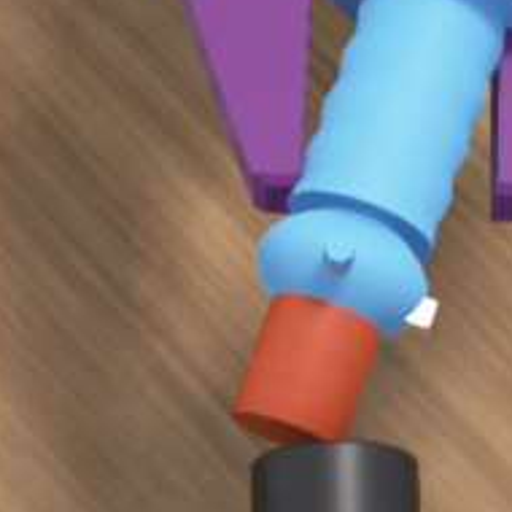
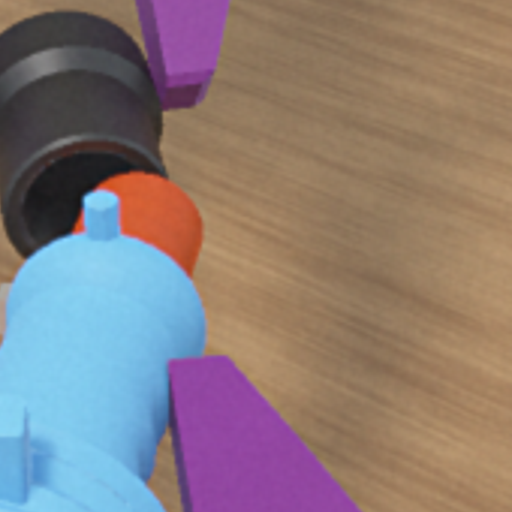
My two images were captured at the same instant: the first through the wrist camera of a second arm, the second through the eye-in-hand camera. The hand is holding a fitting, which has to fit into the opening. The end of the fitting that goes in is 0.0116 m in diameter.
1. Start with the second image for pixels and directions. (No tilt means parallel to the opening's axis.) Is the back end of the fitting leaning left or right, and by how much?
Left, 20°
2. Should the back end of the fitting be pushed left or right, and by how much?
Right, 20°
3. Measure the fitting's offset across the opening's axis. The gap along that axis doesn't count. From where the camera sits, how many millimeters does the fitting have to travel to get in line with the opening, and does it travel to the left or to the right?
4.8 mm, to the left
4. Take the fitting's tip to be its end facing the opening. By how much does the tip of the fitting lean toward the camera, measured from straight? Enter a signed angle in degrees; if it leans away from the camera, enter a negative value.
-7°
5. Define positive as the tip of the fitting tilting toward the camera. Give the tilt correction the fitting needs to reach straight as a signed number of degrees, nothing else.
7
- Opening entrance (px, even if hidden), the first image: (334, 462)
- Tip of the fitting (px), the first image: (283, 434)
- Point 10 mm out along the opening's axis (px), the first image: (332, 365)
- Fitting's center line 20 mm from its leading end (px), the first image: (351, 250)
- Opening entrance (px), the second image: (87, 209)
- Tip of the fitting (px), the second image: (143, 224)
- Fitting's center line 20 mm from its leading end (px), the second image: (97, 344)
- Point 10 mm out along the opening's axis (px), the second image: (102, 270)
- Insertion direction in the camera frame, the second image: [-0.08, -0.59, 0.81]
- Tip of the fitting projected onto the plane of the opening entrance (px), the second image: (138, 206)
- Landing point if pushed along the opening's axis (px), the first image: (284, 464)
